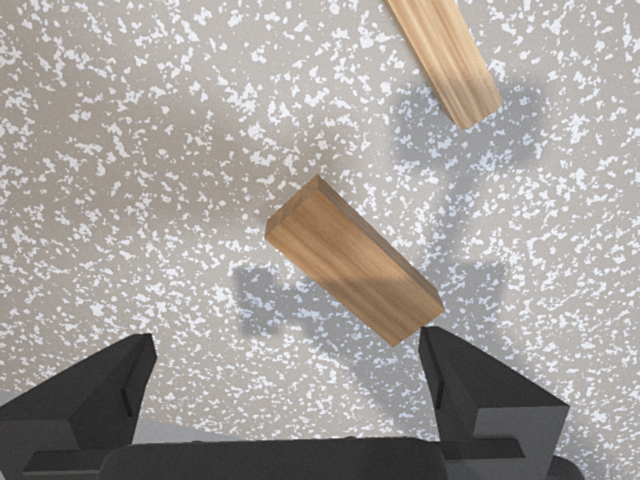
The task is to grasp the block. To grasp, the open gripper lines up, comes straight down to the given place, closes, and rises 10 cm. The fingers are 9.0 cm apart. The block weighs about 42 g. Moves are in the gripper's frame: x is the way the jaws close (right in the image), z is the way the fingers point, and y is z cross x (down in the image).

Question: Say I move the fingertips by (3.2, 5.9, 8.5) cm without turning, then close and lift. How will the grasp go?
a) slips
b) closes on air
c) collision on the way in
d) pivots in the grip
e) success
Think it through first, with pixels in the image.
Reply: Open fingertips: (275, 321) and (434, 317)
Their height above the table: 0.8 cm
Way in: clear.
The fingers overlap it by 1.2 cm from their tips.
They meet a corner or a slope.
That's too steep for friction to hold.
Answer: a
